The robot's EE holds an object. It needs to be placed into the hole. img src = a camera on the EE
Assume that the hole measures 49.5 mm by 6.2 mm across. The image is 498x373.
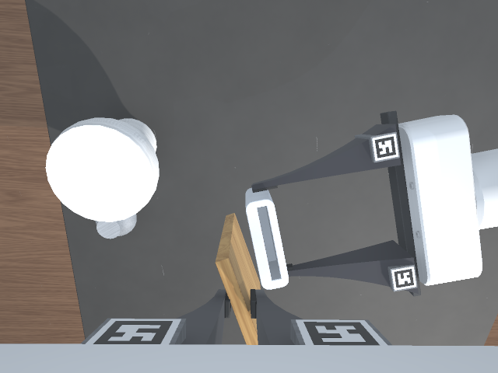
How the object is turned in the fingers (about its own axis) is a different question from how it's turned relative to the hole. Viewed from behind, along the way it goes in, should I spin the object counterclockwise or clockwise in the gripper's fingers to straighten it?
clockwise
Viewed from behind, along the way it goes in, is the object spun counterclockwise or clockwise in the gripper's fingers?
counterclockwise
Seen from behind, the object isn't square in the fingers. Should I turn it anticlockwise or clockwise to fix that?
clockwise
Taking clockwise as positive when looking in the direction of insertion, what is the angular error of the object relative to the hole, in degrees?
-8°
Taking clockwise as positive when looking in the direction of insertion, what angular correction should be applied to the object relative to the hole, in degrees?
8°
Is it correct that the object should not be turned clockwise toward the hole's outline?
No
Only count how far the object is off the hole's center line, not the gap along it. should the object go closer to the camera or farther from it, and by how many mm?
closer to the camera, 2 mm
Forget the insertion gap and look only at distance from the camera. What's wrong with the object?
Too far from the camera.
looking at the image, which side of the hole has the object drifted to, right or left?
left
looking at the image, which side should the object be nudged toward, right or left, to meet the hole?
right
